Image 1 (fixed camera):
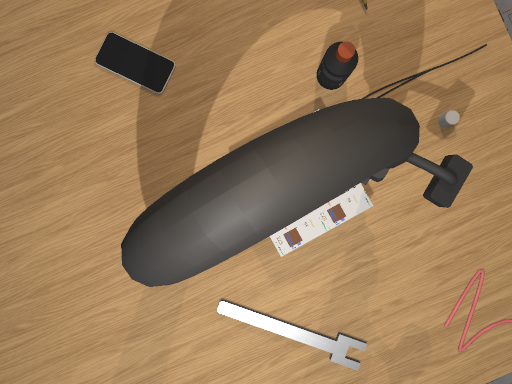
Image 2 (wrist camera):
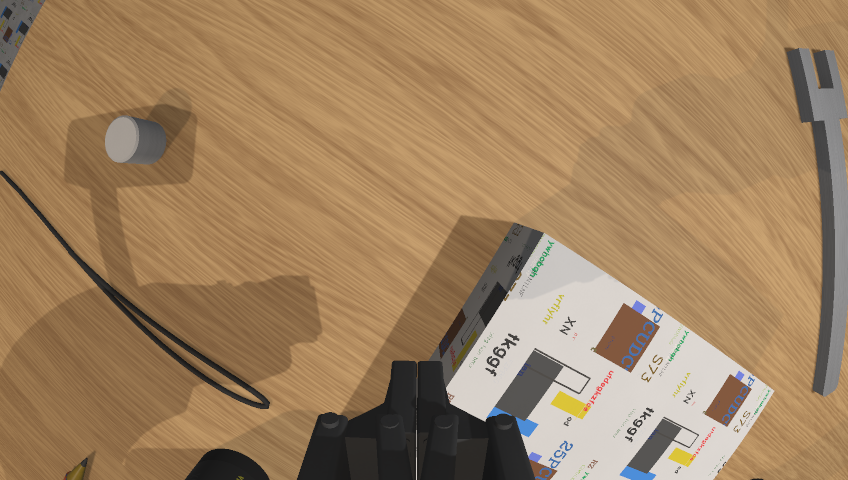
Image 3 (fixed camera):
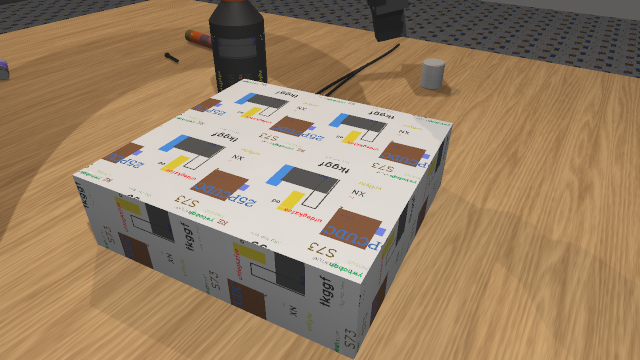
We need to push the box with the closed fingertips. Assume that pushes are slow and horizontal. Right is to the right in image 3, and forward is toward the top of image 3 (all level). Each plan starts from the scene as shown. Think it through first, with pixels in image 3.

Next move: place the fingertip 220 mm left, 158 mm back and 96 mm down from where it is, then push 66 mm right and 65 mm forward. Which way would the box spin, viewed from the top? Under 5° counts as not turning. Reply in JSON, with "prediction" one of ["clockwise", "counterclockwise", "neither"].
Center of mass: (284, 180)
Path: (67, 255) to (194, 196)
Looking along the push, its line passes 46 mm left of the center of mass.
Pushing on the left turns it clockwise.
Answer: {"prediction": "clockwise"}

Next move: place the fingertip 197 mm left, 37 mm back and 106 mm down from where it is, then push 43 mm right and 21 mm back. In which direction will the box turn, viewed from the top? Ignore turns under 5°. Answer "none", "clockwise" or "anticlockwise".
Center of mass: (284, 180)
Path: (162, 167) to (206, 180)
Looking along the push, its line passes 1 mm right of the center of mass.
That leaves almost no lever to turn it.
Answer: none

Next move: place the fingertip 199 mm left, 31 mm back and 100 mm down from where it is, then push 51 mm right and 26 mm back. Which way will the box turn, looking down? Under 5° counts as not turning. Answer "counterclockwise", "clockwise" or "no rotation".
Center of mass: (284, 180)
Path: (161, 157) to (212, 174)
Looking along the push, its line passes 1 mm left of the center of mass.
That leaves almost no lever to turn it.
Answer: no rotation

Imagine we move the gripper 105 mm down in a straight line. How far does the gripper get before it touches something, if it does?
Path of the gripper's tip: (390, 36) to (379, 147)
Height above the table: 113 mm to 8 mm
After 67 mm, a finger hits the box at (370, 105).
Answer: About 67 mm

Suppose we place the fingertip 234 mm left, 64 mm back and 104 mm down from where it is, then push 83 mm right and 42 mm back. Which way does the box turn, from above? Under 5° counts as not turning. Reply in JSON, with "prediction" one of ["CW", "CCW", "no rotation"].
Center of mass: (284, 180)
Path: (107, 183) to (195, 215)
Looking along the push, its line passes 45 mm right of the center of mass.
Pushing on the right turns it counterclockwise.
Answer: {"prediction": "CCW"}
